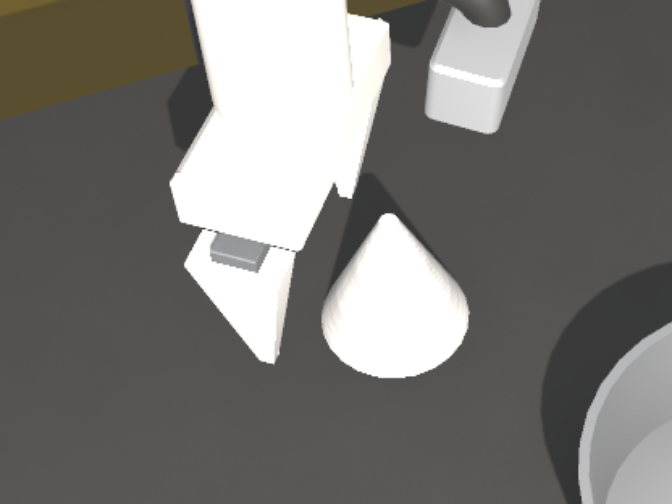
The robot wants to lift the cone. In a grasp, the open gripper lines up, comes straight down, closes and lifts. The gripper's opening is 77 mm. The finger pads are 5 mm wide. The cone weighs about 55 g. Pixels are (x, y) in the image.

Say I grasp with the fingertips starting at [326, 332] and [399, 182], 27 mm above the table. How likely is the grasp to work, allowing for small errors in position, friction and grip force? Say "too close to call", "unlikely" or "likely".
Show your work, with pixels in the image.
Way in: clear.
The fingers overlap it by 15 mm from their tips.
They meet a corner or a slope.
That's too steep for friction to hold.
Answer: unlikely
